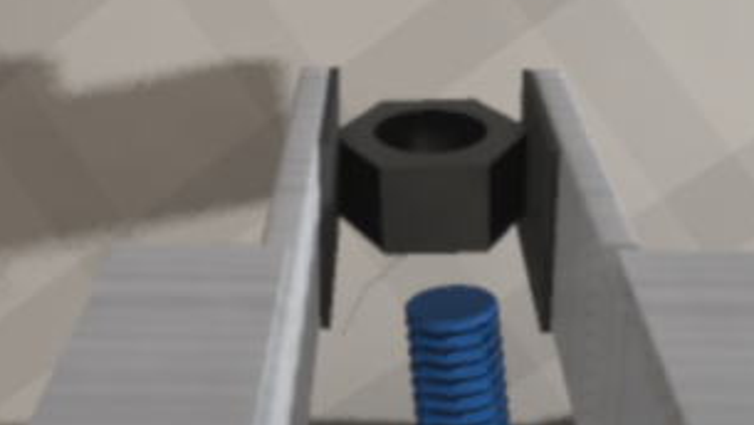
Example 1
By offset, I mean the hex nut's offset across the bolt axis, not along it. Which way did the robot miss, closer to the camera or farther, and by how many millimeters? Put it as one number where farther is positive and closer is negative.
-6.6 mm
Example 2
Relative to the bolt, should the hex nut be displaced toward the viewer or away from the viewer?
Away from the viewer
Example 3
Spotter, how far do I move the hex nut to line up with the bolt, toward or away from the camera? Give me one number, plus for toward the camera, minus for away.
-6.6 mm
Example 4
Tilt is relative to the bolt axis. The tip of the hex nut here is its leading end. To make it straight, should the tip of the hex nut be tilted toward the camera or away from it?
The tip should be tilted 8° toward the camera.
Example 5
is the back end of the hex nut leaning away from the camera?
no
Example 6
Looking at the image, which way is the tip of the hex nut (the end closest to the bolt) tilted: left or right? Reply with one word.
left
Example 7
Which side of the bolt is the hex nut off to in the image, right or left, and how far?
Left, 1.0 mm
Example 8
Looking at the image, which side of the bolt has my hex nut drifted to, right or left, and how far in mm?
Left, 1.0 mm
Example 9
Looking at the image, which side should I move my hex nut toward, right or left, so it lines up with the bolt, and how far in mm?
Right, 1.0 mm
